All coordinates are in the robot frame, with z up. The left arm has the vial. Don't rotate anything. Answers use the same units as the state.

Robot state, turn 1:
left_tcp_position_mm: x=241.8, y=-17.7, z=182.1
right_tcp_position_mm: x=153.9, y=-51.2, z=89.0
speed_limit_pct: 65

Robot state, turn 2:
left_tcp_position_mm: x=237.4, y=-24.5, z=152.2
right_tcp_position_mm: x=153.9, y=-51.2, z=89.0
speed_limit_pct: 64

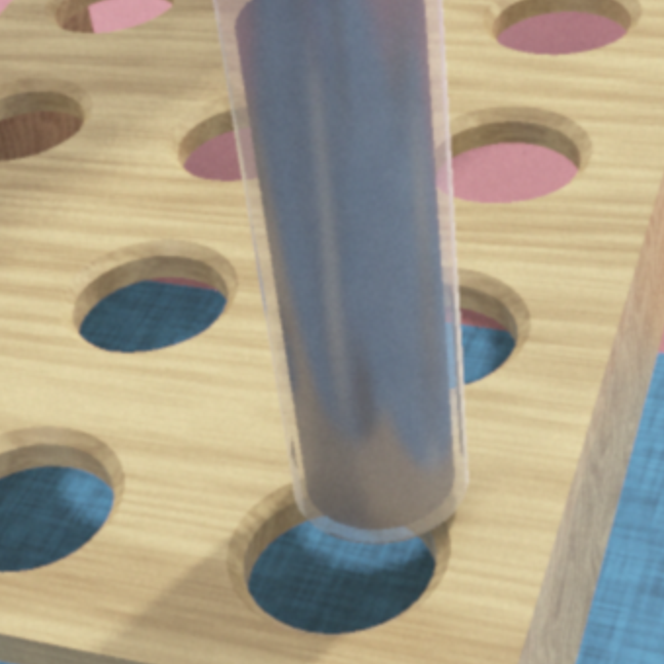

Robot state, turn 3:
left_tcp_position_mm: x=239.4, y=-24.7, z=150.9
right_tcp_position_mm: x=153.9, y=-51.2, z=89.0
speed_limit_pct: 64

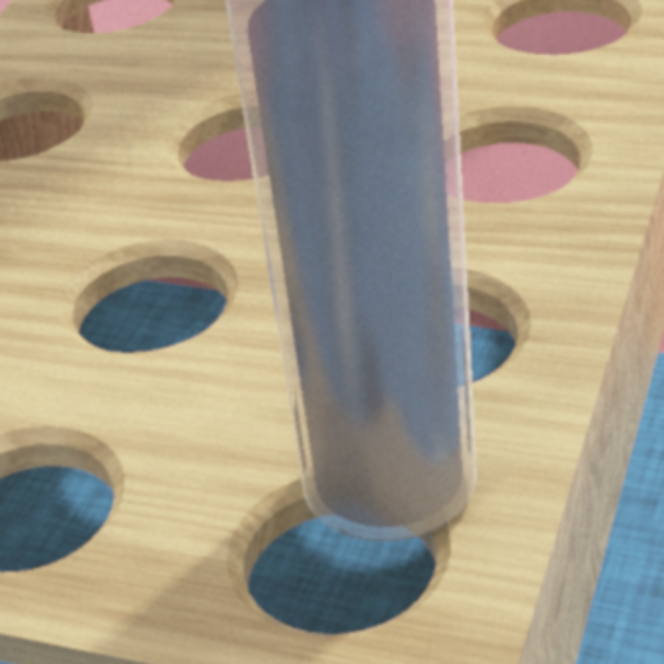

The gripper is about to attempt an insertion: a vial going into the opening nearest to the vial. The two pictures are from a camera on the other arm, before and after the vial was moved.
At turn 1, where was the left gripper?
x=241.8, y=-17.7, z=182.1
